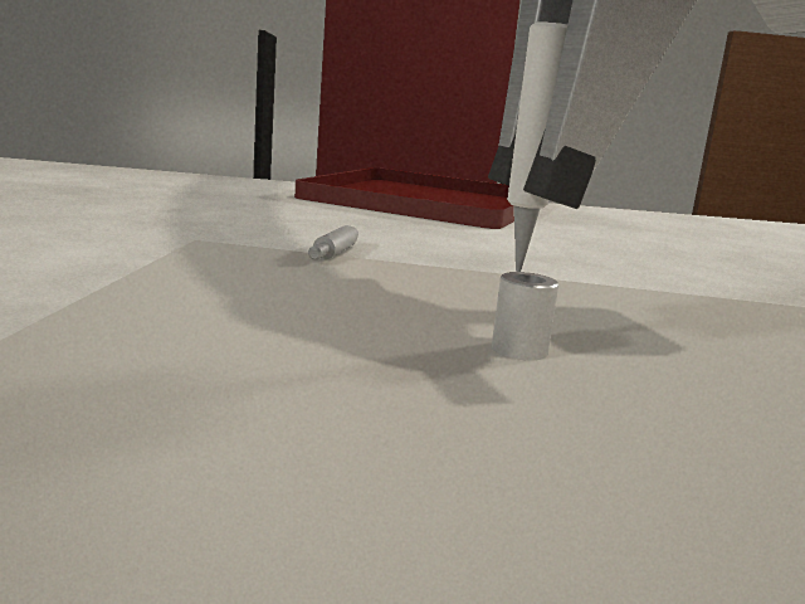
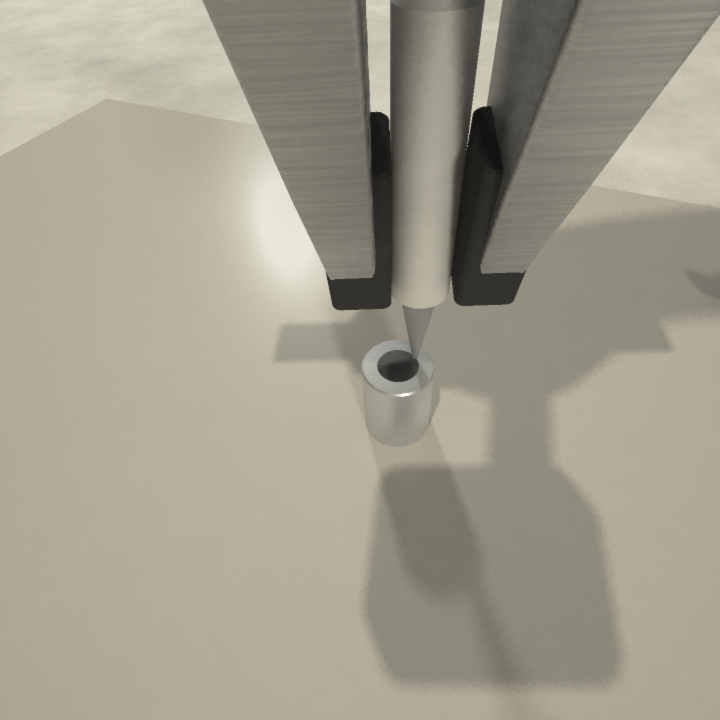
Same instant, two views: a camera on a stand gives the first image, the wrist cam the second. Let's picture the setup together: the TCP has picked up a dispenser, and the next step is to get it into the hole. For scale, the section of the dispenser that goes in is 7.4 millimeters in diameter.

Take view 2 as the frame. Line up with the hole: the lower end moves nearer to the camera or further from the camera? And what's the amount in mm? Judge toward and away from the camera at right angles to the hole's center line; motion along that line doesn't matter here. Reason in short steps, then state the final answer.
View 2: lower end at [415, 355], hole at [398, 365]
View 1: lower end at [518, 271], hole at [529, 278]
Let g be the gap along the axis, d the offset away from view 2's camera, and s the offset to the right in view 2
s ≈ 3.7 mm
In view 2 it looks 2.2 mm out along the axis: 0.64 g + 0.77 d - 0.02 s = 2.2
In view 1 it looks 1.6 mm out along the axis: 0.97 g - 0.1 d + 0.21 s = 1.6
Solving: g = 1.1 mm, d = 2.1 mm
Final answer: nearer, 2.1 mm

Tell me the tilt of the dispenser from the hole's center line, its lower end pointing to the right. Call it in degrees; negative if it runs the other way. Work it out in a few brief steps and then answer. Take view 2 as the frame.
Lower end at [415, 355]
50 mm back along its center line: [429, 123]
If it were straight, that would be at [429, 123]
The difference has a component of 0.0 px to the left
At about 7.2 px/mm, that's 0.0 / 7.2 = 0.0 mm
Its upper end leans asin(0.0 / 50) = 0° that way
Final answer: 0
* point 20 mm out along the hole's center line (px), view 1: [539, 207]
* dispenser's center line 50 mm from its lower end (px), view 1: [543, 86]
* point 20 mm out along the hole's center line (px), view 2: [399, 297]
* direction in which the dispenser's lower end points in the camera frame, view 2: [0.04, 0.65, 0.76]
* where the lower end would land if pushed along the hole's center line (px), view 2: [415, 359]
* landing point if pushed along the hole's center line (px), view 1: [517, 275]
